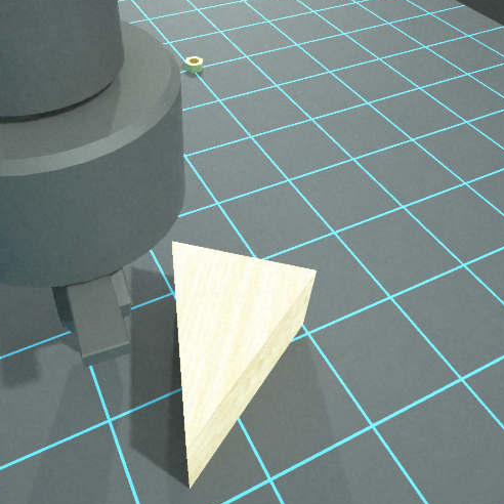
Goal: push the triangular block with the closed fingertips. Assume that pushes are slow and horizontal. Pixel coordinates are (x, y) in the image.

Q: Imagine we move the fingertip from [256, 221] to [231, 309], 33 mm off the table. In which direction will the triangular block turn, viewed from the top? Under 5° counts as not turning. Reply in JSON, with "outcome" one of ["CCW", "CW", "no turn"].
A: {"outcome": "no turn"}
